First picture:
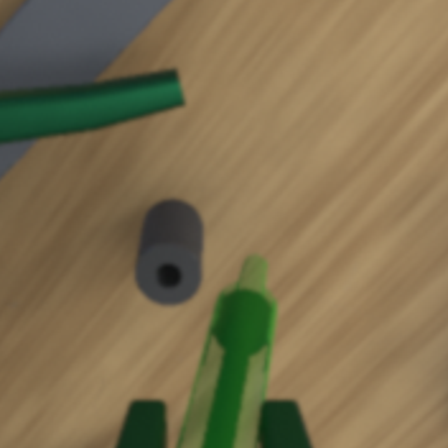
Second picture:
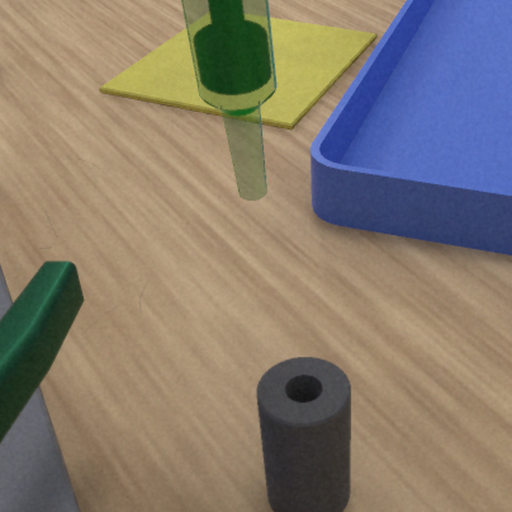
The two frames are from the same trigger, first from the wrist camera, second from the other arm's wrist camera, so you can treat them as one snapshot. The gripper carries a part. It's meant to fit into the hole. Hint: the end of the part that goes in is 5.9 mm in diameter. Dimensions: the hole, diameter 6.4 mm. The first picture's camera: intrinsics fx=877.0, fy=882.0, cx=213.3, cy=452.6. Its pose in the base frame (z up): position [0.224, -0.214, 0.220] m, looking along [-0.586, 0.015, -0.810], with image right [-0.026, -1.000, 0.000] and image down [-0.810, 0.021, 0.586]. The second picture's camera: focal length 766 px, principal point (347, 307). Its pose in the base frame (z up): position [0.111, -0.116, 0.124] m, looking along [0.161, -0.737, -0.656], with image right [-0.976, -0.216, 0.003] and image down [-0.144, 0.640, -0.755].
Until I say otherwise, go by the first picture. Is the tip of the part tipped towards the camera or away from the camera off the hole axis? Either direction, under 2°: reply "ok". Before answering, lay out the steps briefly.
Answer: If it were straight, the part would be seen about 24° from end-on
It's seen about 24° from end-on
Its rear end leans 24 - 24 = 0°
Answer: ok
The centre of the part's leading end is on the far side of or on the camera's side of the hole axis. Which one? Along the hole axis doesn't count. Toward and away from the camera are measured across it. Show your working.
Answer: The first picture: tip at (255, 265), hole at (168, 275)
The second picture: tip at (252, 191), hole at (303, 388)
Let g be the gap along the axis, d the offset away from the first picture's camera, and s the offset to the right in the first picture
s ≈ 18.9 mm
In the first picture it looks -4.1 mm out along the axis: 0.42 g + 0.9 d - 0.1 s = -4.1
In the second picture it looks 33.4 mm out along the axis: 0.68 g - 0.24 d + 0.69 s = 33.4
Solving: g = 25.0 mm, d = -14.1 mm
Answer: camera's side
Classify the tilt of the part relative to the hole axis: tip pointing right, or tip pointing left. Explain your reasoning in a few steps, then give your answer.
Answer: Tip at (255, 265)
50 mm back along its center line: (228, 397)
If it were straight, that would be at (267, 397)
The difference has a component of 39.5 px left
At about 6.37 px/mm, that's 39.5 / 6.37 = 6.2 mm
Its rear end leans asin(6.2 / 50) = 7° that way, so its tip points right
Answer: right
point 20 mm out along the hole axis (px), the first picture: (164, 315)
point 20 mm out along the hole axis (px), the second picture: (299, 297)
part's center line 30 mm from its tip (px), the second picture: (228, 23)
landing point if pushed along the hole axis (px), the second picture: (263, 303)
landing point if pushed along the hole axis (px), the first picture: (251, 219)
